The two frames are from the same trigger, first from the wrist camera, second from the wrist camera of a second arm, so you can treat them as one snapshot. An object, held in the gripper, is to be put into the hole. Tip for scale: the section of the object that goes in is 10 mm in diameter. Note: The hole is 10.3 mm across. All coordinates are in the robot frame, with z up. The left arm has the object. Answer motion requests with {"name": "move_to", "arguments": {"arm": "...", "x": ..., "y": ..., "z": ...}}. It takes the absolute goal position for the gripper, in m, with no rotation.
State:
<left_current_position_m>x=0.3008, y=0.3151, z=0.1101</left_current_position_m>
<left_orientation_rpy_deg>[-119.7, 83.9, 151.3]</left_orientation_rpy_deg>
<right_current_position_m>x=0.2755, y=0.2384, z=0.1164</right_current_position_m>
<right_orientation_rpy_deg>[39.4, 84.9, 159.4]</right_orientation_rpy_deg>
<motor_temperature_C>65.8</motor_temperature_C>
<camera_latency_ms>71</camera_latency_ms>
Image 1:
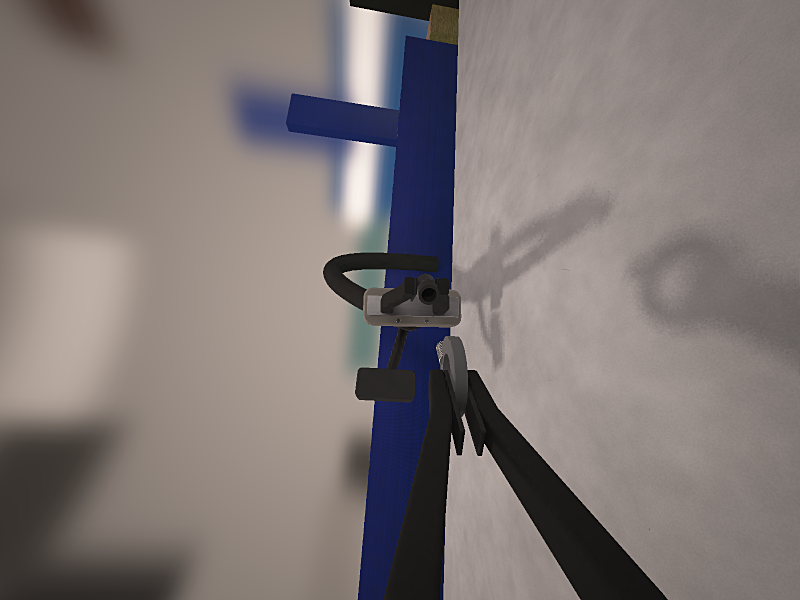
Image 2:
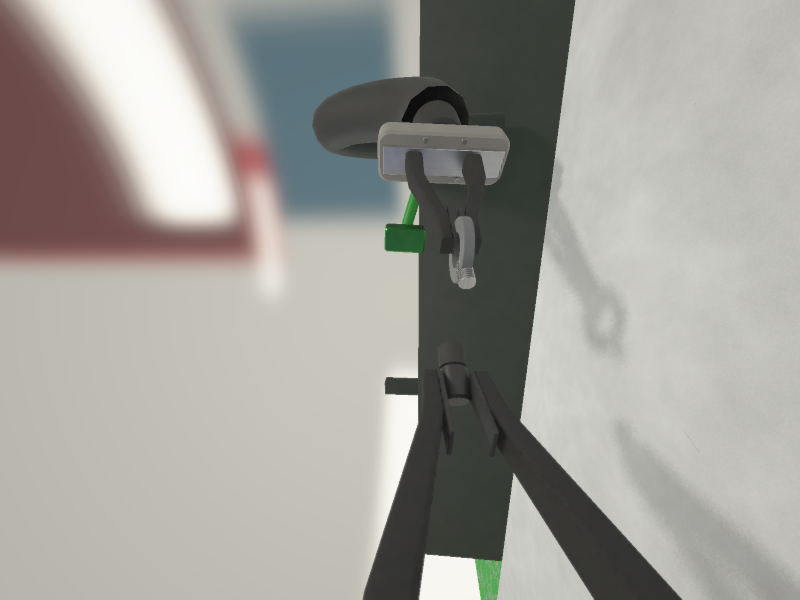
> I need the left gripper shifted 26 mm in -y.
{"name": "move_to", "arguments": {"arm": "left", "x": 0.3008, "y": 0.2891, "z": 0.1101}}
